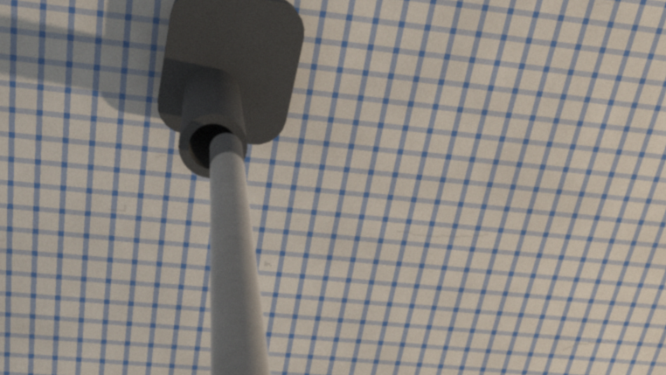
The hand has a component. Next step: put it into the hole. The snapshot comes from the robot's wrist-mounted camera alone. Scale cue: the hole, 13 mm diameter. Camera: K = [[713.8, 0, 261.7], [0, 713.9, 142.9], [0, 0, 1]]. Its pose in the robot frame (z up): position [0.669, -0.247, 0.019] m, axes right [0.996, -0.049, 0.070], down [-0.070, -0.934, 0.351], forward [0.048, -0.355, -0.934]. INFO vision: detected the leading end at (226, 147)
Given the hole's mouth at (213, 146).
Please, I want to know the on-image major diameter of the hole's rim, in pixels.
49 px
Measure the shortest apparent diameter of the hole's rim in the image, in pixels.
45 px
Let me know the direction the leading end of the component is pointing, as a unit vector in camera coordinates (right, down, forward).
[-0.07, -0.35, 0.93]
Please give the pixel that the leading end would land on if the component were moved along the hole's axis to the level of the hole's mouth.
(225, 142)
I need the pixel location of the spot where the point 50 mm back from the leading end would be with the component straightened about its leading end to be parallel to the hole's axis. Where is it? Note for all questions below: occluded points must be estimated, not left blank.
(231, 238)
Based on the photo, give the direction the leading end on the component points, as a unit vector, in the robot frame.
[0.00, 0.00, -1.00]
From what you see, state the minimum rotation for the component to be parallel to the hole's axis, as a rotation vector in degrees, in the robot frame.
[0, 0, 0]
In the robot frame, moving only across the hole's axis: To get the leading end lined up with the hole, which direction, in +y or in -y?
-y
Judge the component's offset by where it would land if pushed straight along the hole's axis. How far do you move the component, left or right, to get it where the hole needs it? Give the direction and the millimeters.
3.4 mm left
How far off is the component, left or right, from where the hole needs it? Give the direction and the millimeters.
3.4 mm right
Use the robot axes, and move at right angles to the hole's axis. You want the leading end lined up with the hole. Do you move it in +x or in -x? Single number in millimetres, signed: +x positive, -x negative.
-3.4
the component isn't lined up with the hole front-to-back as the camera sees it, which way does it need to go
back, away from the camera
